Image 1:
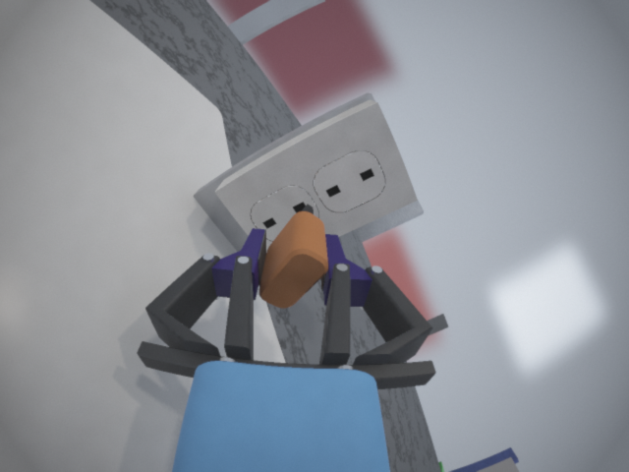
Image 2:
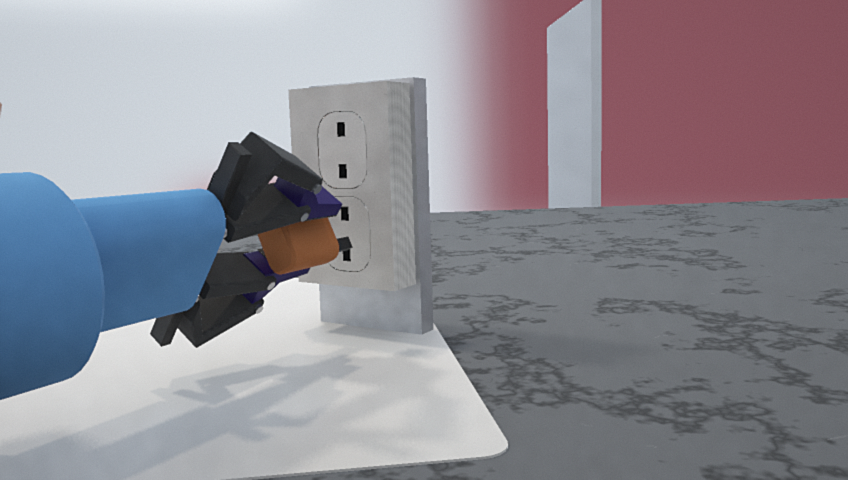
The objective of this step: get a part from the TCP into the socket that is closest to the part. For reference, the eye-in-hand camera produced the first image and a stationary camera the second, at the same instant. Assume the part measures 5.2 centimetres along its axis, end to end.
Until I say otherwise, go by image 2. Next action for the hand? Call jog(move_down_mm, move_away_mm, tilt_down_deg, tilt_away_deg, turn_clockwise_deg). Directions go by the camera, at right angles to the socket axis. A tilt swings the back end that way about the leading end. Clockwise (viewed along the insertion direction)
jog(5.8, 4.8, 0, 0, 25)

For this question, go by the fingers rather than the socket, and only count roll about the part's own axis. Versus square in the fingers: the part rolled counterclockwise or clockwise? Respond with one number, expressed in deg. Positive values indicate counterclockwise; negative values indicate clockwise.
-31
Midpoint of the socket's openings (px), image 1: (284, 215)
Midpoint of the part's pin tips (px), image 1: (296, 222)
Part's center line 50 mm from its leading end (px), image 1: (291, 280)
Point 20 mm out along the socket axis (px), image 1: (281, 233)
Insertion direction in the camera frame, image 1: [-0.02, -0.54, 0.84]
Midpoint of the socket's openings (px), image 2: (345, 234)
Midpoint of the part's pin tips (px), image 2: (340, 223)
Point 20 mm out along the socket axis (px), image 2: (321, 238)
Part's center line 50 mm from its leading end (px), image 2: (273, 235)
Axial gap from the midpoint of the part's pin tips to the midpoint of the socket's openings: 9 mm
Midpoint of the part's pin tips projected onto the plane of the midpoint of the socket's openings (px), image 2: (350, 222)
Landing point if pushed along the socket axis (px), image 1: (296, 215)

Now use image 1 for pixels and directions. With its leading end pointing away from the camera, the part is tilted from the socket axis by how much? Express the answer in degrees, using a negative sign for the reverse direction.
0
